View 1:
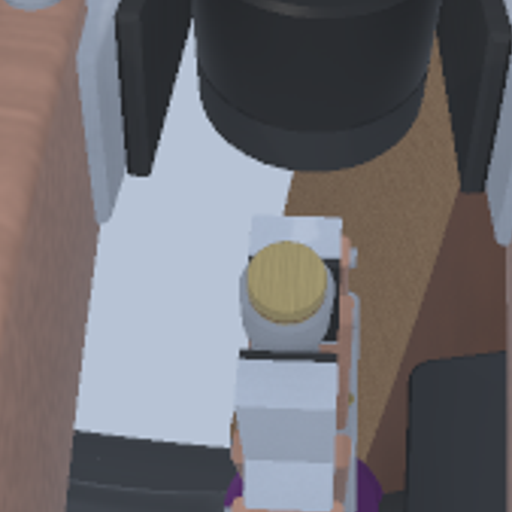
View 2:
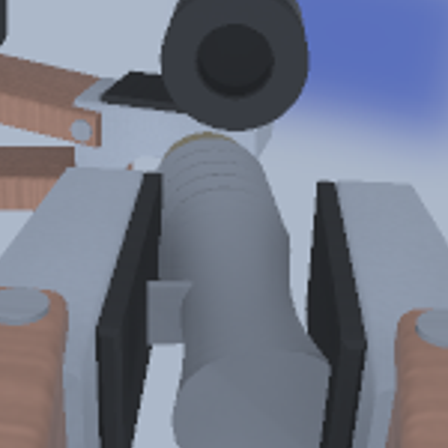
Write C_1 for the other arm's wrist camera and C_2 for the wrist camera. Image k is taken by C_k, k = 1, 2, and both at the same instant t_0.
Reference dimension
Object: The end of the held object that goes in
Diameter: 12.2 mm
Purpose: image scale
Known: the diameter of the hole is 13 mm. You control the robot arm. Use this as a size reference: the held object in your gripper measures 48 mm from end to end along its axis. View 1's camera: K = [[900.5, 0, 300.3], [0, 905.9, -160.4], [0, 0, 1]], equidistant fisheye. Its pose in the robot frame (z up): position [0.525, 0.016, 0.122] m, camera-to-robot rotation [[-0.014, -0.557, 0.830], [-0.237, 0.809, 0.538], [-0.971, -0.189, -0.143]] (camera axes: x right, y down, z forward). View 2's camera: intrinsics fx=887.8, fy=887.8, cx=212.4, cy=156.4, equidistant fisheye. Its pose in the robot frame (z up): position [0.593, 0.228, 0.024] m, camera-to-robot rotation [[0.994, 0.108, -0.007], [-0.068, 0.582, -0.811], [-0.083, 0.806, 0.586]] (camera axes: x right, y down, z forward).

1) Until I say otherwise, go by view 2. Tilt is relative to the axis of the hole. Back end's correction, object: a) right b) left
b
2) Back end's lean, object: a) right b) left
a
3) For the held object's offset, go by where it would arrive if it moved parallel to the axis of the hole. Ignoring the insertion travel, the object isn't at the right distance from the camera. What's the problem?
It's too far from the camera.
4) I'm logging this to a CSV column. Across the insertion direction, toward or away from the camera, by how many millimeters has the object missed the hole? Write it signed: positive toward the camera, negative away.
-2.2
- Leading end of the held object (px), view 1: (287, 276)
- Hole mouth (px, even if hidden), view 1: (311, 80)
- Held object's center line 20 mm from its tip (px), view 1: (285, 315)
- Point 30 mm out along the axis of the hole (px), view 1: (303, 218)
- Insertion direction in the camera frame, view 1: [0.03, -0.83, -0.56]
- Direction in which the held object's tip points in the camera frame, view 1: [0.02, -0.74, -0.68]
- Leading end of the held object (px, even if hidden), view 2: (204, 173)
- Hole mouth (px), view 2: (234, 62)
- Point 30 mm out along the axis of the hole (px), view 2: (228, 125)
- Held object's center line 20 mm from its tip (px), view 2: (221, 249)
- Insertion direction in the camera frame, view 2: [0.05, -0.40, 0.92]
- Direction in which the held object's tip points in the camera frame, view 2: [-0.10, -0.41, 0.91]
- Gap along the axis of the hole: 42.4 mm
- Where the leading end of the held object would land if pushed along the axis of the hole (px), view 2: (218, 72)
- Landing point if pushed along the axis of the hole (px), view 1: (292, 97)
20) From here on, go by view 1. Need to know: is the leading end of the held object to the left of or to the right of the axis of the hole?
Left
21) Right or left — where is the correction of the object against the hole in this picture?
Right
